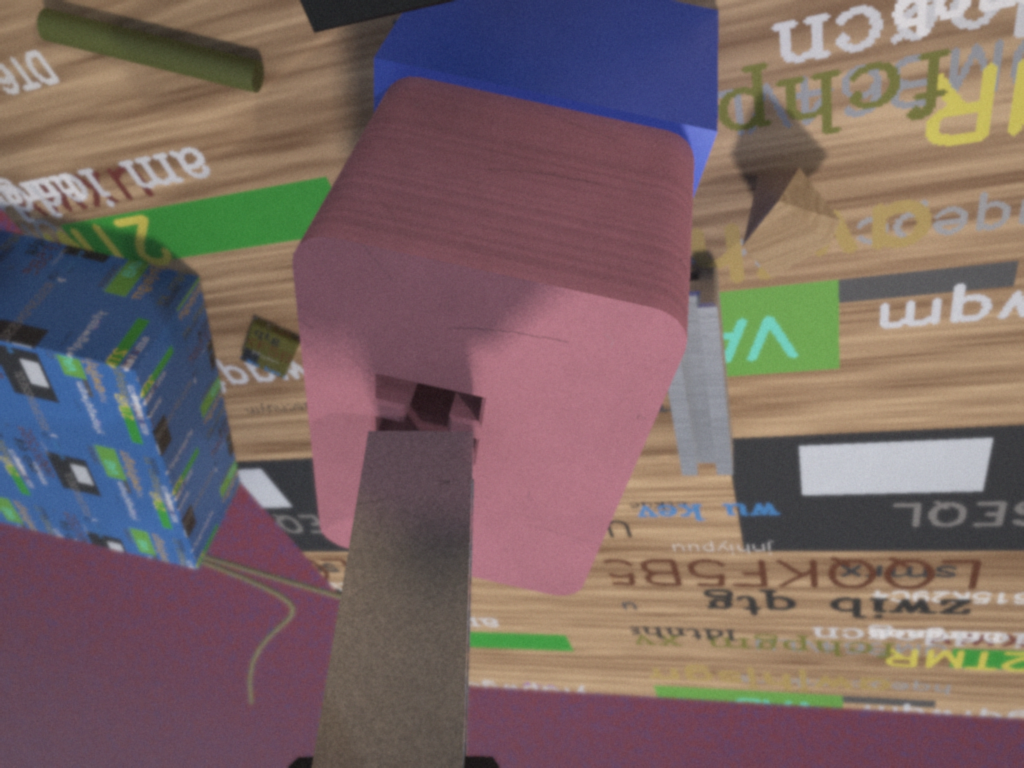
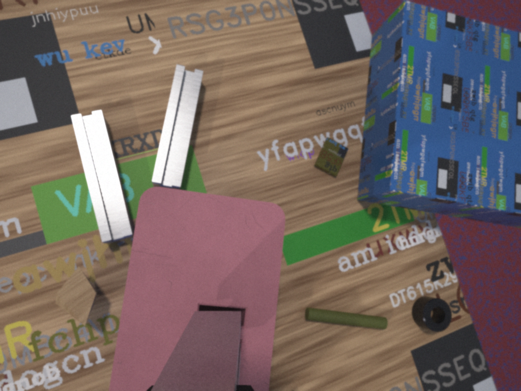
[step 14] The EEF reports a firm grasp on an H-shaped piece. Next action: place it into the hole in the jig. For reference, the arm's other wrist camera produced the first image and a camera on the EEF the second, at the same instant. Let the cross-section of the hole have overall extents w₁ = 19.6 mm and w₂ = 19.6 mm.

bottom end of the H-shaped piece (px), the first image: [423, 462]
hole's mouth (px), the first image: [425, 421]
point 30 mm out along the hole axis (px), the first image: [379, 562]
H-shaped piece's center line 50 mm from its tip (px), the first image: [398, 743]
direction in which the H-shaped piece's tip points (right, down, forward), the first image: [-0.01, -0.67, 0.74]
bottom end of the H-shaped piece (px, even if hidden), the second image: [217, 333]
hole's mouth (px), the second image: [220, 331]
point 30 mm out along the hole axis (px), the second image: [230, 347]
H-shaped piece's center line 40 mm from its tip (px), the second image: [207, 375]
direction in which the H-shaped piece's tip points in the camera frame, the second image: [-0.03, 0.04, 1.00]
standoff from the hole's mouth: 9 mm
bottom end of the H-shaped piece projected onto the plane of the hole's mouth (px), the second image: [215, 329]
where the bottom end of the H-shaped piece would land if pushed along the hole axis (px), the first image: [435, 425]
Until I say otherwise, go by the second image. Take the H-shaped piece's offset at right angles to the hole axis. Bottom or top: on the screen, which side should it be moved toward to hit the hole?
bottom
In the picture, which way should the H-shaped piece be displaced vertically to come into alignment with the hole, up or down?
Down
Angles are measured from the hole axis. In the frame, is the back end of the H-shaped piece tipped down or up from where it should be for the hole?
down
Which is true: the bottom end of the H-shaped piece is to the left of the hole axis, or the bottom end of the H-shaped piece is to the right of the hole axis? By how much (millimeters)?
left, 2 mm
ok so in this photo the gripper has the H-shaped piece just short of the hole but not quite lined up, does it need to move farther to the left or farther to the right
farther to the right
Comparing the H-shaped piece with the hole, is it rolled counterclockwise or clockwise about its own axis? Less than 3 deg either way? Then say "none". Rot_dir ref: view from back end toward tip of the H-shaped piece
counterclockwise
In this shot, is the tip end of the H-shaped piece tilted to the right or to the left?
It's tilted to the right.
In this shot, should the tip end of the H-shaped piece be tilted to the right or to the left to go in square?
It should be tilted to the left.
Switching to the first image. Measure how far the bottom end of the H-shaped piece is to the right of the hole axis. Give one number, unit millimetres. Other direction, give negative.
2
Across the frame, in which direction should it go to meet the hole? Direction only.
left
